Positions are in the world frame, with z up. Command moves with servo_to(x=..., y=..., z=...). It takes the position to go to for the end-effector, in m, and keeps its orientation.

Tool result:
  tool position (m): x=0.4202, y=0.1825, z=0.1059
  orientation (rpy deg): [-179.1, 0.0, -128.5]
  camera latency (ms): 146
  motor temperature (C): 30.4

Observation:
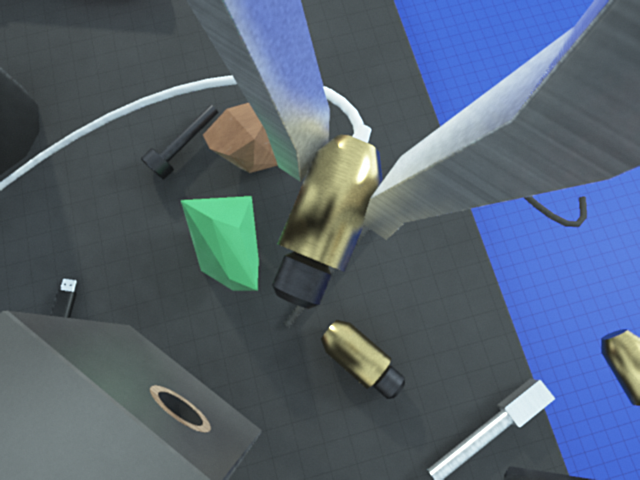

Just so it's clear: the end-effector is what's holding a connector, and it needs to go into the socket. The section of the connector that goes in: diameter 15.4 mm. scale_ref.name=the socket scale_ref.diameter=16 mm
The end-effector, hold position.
servo_to(x=0.4202, y=0.1825, z=0.1059)
